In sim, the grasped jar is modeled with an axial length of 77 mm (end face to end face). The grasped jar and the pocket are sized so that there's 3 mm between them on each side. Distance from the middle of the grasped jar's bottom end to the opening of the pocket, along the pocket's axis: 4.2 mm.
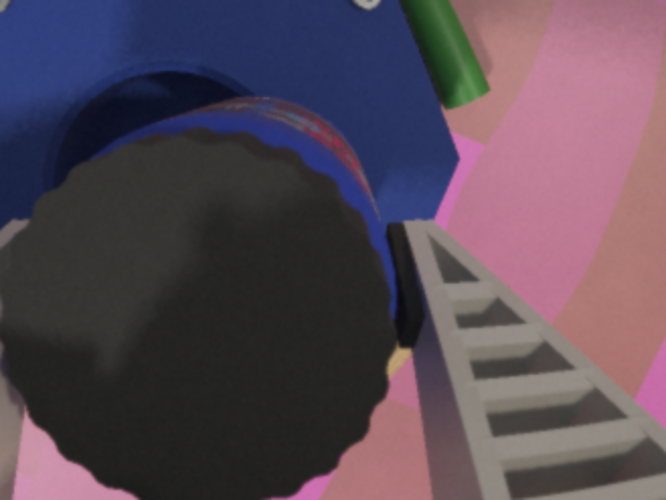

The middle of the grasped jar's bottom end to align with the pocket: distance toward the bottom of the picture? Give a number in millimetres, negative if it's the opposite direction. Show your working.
Leading end at [259, 203], pocket at [167, 191]
Gap along the axis ≈ 4.2 mm
Pushed straight in, it lands at [259, 200]
Its miss has a component of 8.5 px toward the bottom of the picture
Scale that way ≈ 4.78 px/mm
Offset = 8.5 / 4.78 = 1.8 mm
Final answer: -1.8
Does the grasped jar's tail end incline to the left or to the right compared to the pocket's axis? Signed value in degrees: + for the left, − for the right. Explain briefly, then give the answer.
Leading end at [259, 203]
50 mm back along its center line: [225, 270]
If it were straight, that would be at [267, 270]
The difference has a component of 42.1 px to the left
At about 7.44 px/mm, that's 42.1 / 7.44 = 5.7 mm
Its tail end leans asin(5.7 / 50) = 7° that way, so its leading end points to the right
Final answer: +7
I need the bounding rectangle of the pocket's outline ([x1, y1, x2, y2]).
[51, 71, 287, 304]
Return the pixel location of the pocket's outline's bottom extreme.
[169, 305]
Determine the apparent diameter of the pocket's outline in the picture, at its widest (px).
238 px
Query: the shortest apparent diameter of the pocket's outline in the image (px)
231 px
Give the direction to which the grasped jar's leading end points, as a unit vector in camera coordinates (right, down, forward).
[0.14, -0.04, 0.99]
